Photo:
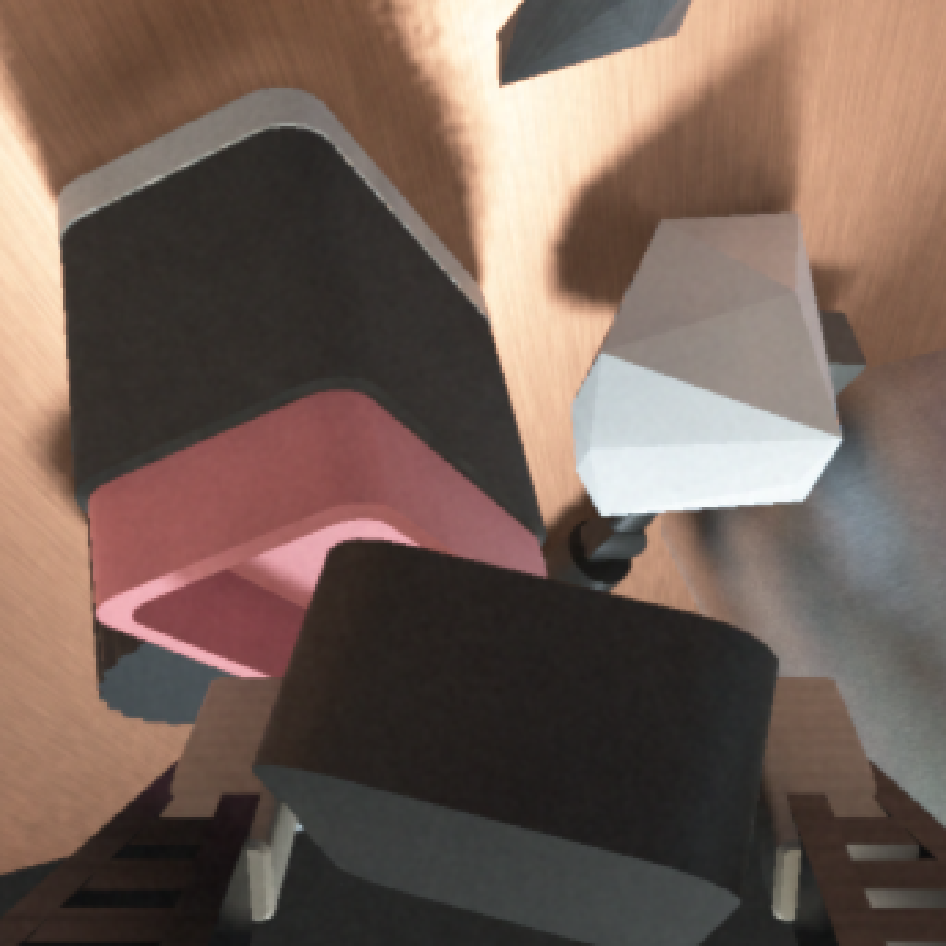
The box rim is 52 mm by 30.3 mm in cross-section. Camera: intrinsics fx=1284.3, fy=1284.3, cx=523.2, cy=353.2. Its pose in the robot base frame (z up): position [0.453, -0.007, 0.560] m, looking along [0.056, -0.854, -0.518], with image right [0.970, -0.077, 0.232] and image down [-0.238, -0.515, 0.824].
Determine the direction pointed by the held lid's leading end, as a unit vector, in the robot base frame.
[0.47, 0.00, -0.88]
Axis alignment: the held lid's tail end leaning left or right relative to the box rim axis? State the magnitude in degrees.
28° left
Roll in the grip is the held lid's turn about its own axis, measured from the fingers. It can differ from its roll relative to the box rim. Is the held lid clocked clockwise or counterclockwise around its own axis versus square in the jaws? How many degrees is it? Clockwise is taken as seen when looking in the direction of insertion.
1° counterclockwise
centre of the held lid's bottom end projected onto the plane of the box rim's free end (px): x=510, y=537
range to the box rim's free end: 13.9 cm
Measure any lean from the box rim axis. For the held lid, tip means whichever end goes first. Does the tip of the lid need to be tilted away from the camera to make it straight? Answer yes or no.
yes
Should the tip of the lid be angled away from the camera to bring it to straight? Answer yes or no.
yes
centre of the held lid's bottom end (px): x=547, y=685
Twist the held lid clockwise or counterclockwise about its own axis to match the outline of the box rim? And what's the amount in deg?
21° counterclockwise
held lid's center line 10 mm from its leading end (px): x=520, y=796
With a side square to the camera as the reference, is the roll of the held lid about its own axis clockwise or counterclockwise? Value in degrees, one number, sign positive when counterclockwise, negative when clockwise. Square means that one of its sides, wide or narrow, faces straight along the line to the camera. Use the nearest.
+4
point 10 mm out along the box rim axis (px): x=374, y=718
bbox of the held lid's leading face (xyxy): [315, 520, 794, 798]
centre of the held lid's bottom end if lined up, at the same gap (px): x=383, y=768
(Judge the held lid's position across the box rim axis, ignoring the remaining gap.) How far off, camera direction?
13.6 mm too close to the camera.
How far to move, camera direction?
13.6 mm away from the camera.
